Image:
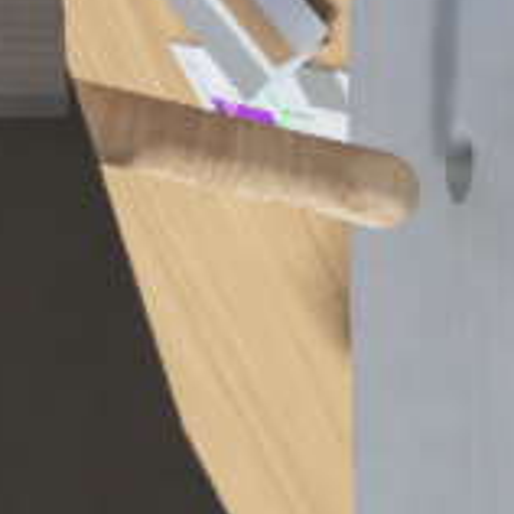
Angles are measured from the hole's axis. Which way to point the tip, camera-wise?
Toward the camera.

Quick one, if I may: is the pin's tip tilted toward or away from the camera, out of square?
Away

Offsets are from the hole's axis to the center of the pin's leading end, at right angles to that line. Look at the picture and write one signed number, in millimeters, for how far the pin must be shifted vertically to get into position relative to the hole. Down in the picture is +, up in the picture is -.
-3.3 mm

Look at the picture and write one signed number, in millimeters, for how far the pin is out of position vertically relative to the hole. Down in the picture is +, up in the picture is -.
+3.3 mm

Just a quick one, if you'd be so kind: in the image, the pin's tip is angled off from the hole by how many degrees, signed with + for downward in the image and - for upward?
+7°

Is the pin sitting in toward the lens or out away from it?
out

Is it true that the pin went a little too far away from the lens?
Yes

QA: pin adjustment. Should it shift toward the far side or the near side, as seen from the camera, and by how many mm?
Near side, 5.4 mm
